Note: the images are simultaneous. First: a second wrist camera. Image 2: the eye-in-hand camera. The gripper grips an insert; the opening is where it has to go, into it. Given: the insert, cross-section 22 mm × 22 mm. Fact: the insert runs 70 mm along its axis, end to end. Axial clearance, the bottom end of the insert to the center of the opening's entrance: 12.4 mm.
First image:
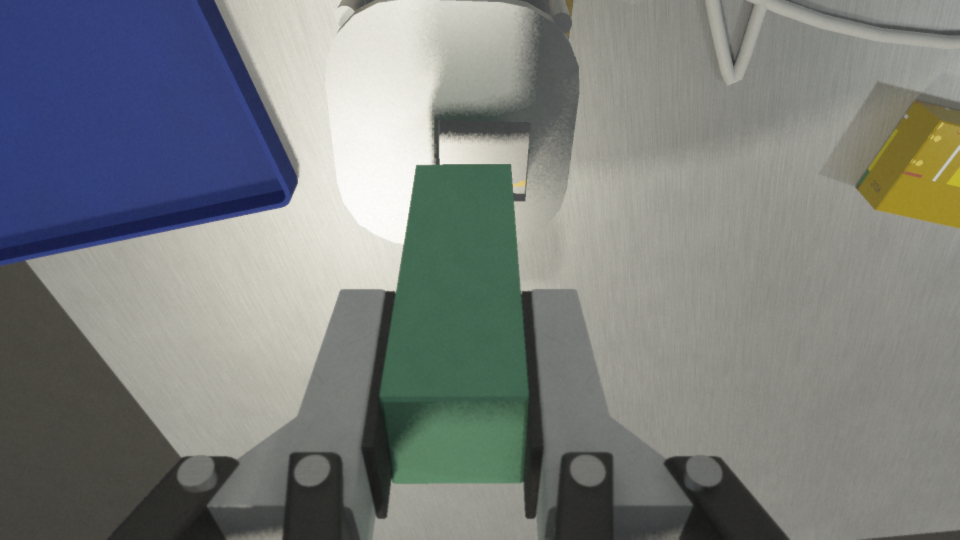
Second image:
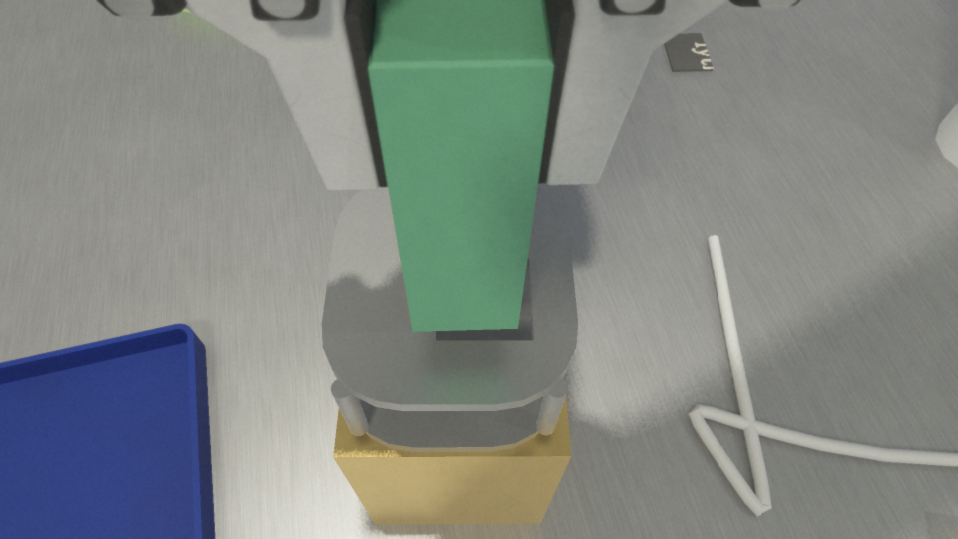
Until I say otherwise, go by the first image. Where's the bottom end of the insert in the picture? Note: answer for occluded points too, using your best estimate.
(464, 203)

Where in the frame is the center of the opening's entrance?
(483, 162)

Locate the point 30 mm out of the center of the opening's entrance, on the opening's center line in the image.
(484, 230)

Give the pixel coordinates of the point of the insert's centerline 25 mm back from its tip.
(462, 267)

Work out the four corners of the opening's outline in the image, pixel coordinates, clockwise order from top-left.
(438, 119), (532, 122), (525, 201), (439, 199)

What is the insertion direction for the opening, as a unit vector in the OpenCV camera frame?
[0.00, -0.62, 0.78]

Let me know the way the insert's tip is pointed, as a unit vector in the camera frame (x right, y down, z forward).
[0.00, -0.62, 0.78]

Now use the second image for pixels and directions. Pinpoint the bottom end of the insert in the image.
(464, 286)

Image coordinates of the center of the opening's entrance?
(483, 297)

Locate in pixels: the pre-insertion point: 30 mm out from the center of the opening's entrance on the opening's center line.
(486, 223)

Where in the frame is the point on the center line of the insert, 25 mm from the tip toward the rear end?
(462, 218)

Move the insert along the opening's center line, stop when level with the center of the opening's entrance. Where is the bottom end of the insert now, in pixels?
(464, 313)

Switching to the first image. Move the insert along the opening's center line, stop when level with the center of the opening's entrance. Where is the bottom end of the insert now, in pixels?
(465, 176)

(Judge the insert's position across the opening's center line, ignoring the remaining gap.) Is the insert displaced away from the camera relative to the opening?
Yes

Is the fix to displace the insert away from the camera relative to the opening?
No

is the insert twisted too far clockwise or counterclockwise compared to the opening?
counterclockwise

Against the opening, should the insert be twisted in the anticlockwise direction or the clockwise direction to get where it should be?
clockwise

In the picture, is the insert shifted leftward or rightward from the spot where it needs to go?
It's shifted leftward.

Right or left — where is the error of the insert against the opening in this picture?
Left
